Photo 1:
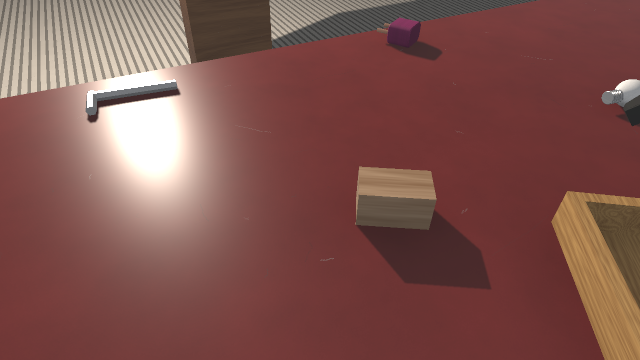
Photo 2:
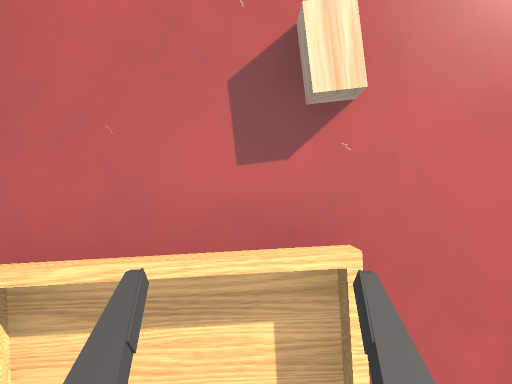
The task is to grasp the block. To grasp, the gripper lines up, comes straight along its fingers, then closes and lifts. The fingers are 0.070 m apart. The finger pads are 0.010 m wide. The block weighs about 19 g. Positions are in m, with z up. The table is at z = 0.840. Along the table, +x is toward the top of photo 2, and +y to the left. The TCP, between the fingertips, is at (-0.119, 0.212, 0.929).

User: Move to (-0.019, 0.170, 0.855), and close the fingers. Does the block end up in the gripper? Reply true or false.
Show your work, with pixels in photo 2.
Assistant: Open fingertips: (265, 53) and (400, 55)
Their height above the table: 0.015 m
Way in: clear.
The fingers overlap it by 0.022 m from their tips.
Width at the pads: 0.029 m
Once gripped, the pads press on it head-on.
Weight: about 19 g
Center of mass: (330, 52)
The pads can hold that.
Answer: true

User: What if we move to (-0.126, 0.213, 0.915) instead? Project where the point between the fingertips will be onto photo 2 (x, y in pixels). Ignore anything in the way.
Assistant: (249, 288)

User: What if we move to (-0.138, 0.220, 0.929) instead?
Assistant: (226, 332)

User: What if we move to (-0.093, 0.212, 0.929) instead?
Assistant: (251, 198)

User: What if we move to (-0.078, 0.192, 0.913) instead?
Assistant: (305, 157)
